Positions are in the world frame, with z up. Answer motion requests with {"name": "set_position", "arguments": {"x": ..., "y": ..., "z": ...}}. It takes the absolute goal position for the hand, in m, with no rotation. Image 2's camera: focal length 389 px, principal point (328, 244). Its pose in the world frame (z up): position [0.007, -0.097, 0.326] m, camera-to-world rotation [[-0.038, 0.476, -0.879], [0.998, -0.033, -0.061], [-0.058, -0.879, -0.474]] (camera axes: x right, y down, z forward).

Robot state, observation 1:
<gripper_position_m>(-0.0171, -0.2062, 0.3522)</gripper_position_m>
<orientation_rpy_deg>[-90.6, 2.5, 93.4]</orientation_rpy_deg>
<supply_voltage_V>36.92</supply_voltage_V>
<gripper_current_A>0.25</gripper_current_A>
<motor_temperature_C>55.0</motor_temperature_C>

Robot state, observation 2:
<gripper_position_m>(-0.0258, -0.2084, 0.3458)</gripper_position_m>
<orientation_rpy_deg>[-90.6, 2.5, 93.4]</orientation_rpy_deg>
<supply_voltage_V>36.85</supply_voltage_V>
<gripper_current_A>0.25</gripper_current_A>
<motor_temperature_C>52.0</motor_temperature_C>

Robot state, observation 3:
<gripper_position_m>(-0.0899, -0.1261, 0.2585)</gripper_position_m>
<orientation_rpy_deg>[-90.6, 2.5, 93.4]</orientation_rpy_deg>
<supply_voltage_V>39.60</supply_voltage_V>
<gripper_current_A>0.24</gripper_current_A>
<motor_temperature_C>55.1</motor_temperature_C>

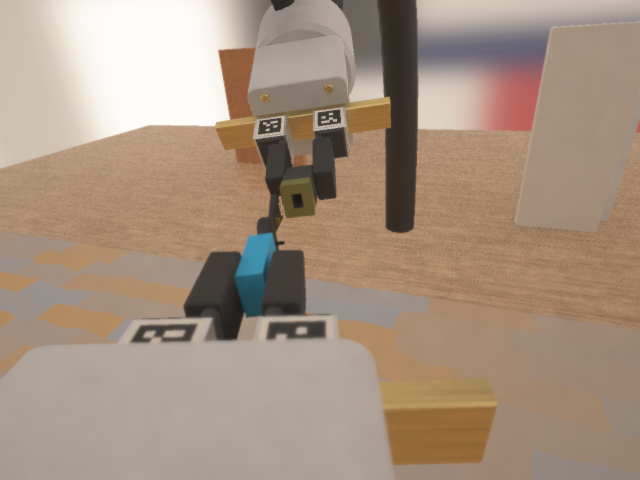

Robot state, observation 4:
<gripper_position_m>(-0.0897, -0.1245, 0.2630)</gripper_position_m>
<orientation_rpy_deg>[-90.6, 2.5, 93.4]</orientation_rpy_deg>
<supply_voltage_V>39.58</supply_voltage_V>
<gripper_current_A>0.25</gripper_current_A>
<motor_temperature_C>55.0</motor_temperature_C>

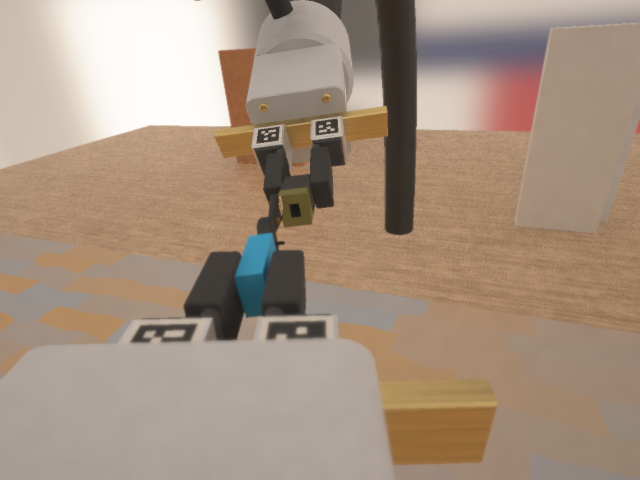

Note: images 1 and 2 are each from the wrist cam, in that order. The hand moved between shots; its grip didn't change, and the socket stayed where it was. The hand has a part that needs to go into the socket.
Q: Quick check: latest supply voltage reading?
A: 39.58 V
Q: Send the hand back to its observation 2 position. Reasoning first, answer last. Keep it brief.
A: Now at (-0.0897, -0.1245, 0.2630)
Move by (0.0639, -0.0839, 0.0828)
x: -0.0897 + 0.0639 = -0.0258
y: -0.1245 - 0.0839 = -0.2084
z: 0.2630 + 0.0828 = 0.3458
=> {"name": "set_position", "arguments": {"x": -0.0258, "y": -0.2084, "z": 0.3458}}
